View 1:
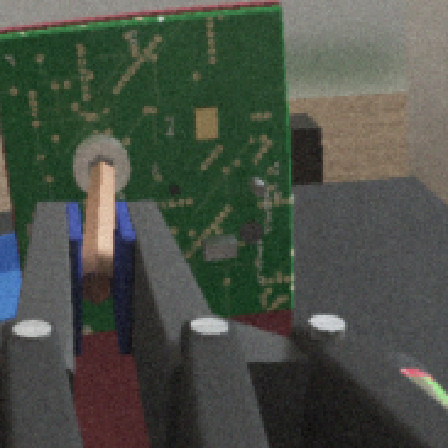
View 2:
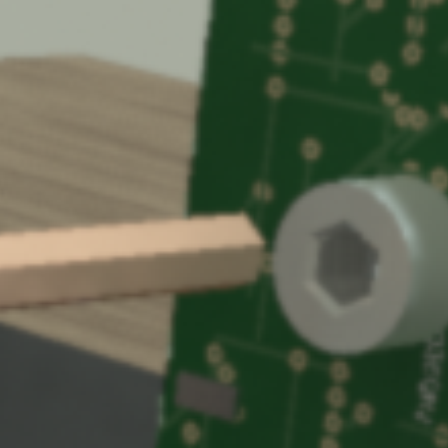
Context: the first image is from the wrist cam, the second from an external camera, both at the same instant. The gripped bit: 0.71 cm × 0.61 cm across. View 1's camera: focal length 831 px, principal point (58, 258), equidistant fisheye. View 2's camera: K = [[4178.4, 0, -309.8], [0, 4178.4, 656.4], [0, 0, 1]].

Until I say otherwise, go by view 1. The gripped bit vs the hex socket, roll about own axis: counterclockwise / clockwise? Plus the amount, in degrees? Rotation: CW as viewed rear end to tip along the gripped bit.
clockwise, 6°
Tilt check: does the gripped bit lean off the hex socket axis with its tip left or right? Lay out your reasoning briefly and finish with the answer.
Tip at (102, 174)
50 mm back along its center line: (98, 239)
If it were straight, that would be at (115, 238)
The difference has a component of 17.1 px left
At about 4.76 px/mm, that's 17.1 / 4.76 = 3.6 mm
Its rear end leans asin(3.6 / 50) = 4° that way, so its tip points right
So: right
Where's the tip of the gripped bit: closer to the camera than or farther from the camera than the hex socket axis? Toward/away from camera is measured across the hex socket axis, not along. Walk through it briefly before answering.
View 1: tip at (102, 174), hex socket at (102, 169)
View 2: tip at (239, 251), hex socket at (341, 268)
Let g be the gap along the axis, d the offset away from view 1's camera, and s the offset to the right in view 1
s ≈ -0.3 mm
In view 1 it looks 1.3 mm out along the axis: 0.27 g + 0.96 d = 1.3
In view 2 it looks 8.9 mm out along the axis: 0.61 g + 0.17 d - 0.78 s = 8.9
Solving: g = 15.0 mm, d = -2.9 mm
So: closer
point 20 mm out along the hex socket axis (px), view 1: (106, 189)
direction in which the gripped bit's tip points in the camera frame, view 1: [0.06, -0.37, 0.93]
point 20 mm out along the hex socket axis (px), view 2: (206, 286)
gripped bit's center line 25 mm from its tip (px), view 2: (45, 269)
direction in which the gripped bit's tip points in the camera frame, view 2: [0.76, -0.13, 0.63]
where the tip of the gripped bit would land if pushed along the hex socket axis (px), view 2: (339, 238)
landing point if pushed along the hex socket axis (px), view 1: (99, 160)
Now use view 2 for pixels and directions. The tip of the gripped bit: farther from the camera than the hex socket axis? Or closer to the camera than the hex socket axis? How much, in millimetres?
closer, 0.2 mm
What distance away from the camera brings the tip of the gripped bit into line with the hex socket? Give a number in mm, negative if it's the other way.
0.2
